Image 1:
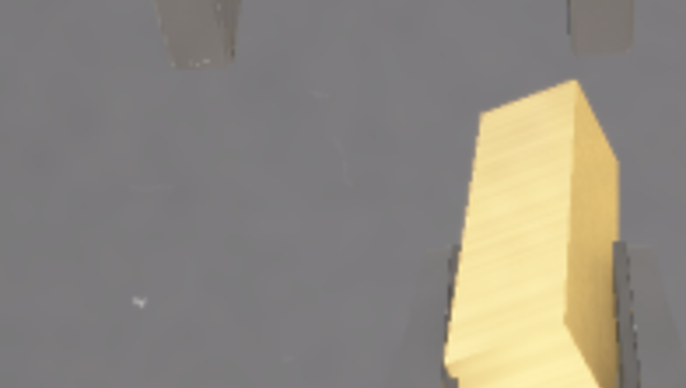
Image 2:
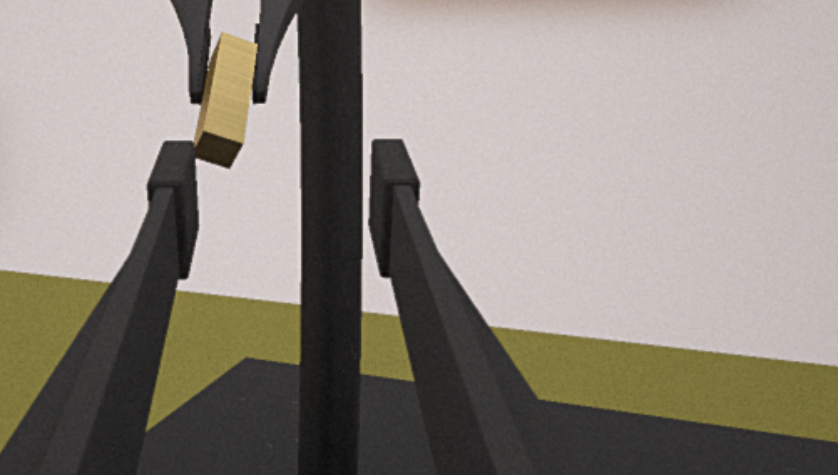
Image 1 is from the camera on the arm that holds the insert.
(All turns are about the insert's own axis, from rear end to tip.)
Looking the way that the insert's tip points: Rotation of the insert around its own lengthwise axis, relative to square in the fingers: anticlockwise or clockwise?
Anticlockwise
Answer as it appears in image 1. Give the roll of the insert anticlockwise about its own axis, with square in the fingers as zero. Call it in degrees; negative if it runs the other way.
24
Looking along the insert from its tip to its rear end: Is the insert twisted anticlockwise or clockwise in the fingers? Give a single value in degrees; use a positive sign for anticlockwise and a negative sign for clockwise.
-24
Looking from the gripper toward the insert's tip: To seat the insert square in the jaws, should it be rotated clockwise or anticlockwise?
Clockwise
